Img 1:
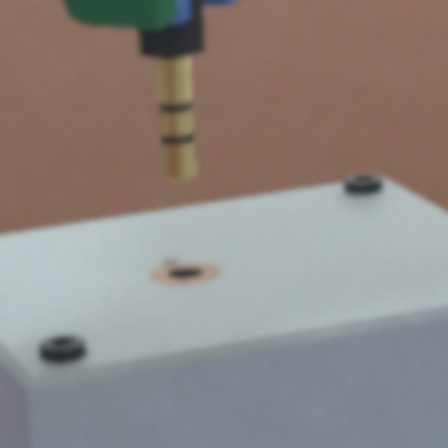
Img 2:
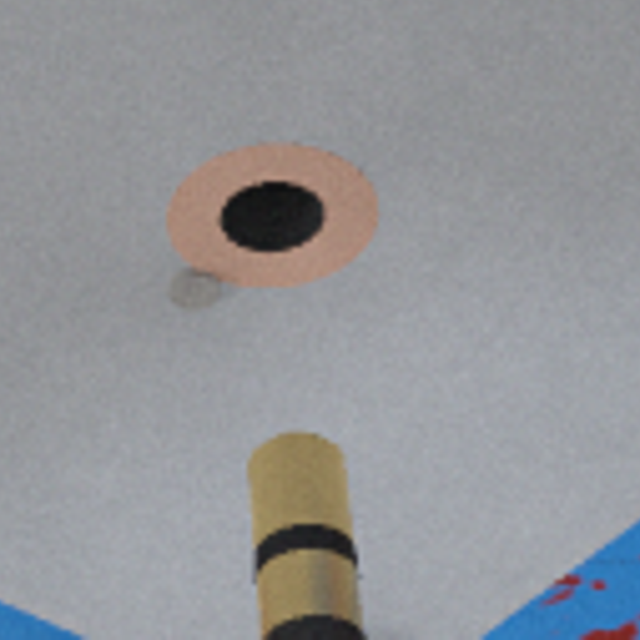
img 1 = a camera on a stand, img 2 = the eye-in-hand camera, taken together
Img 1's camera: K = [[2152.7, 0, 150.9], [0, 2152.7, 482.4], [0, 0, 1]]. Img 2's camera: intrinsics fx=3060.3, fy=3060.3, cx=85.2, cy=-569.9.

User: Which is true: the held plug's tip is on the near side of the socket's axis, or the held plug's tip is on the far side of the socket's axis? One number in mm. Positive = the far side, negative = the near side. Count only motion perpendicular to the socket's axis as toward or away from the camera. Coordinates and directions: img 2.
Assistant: -0.1

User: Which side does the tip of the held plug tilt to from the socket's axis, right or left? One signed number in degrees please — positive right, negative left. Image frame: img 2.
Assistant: 0
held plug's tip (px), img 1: (179, 179)
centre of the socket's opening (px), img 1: (185, 273)
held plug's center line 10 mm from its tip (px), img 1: (174, 88)
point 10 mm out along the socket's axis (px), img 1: (180, 186)
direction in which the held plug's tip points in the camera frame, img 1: [0.06, 0.92, 0.39]
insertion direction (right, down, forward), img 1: [0.06, 0.92, 0.39]
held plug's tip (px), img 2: (295, 452)
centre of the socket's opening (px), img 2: (272, 216)
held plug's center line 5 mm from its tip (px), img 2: (307, 575)
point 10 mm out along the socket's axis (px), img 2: (293, 434)
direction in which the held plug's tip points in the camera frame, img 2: [-0.02, -0.57, 0.82]
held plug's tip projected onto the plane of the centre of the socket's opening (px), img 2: (272, 215)
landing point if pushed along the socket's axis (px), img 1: (185, 273)
